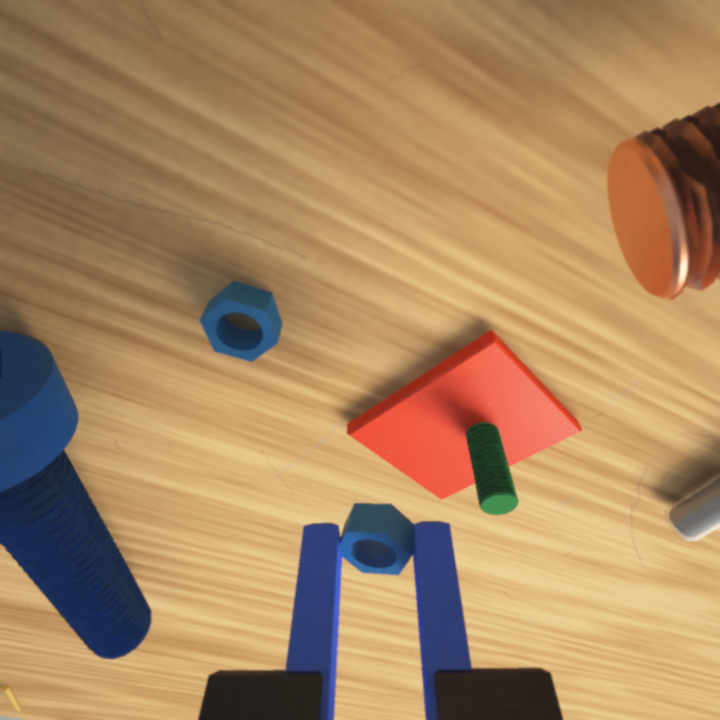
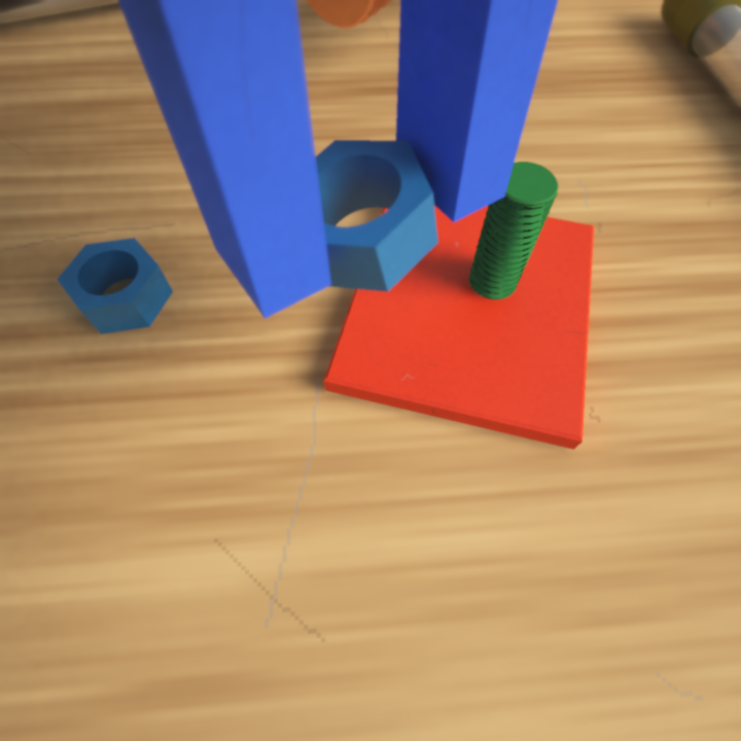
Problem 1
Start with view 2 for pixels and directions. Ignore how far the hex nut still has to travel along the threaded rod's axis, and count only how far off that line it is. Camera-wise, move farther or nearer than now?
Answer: Farther
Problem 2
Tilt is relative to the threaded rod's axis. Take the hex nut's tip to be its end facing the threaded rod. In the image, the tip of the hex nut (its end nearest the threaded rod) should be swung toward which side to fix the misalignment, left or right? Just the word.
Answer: left
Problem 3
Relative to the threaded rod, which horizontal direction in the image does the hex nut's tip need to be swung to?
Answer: Left
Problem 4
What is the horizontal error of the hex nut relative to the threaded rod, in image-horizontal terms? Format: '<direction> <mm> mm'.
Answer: left 16.3 mm
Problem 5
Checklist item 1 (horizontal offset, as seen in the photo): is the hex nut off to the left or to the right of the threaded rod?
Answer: Left
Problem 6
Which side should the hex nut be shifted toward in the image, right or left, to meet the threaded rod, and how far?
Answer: Right, 16.3 mm
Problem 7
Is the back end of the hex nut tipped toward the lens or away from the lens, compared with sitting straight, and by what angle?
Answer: Toward the lens, 5°
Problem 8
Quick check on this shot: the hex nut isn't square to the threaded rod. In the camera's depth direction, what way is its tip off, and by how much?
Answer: Away from the camera, 5°
